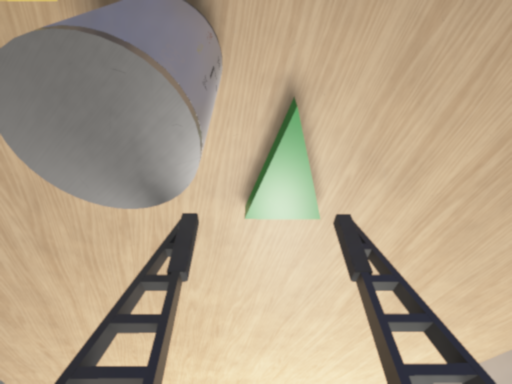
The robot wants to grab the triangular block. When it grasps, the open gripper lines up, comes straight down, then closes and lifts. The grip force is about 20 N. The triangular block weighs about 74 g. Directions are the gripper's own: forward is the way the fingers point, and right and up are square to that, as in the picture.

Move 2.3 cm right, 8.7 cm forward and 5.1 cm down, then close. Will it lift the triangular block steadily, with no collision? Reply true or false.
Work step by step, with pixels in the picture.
Open fingertips: [244, 186] and [325, 187]
Their height above the table: 1.3 cm
Way in: clear.
The fingers overlap it by 0.5 cm from their tips.
Width at the pads: 5.3 cm
Once gripped, the pads press on it about 20° from head-on.
Weight: about 74 g
Center of mass: [285, 183], 0.2 cm horizontally from the middle of where it's gripped
The pads can hold that.
Answer: true
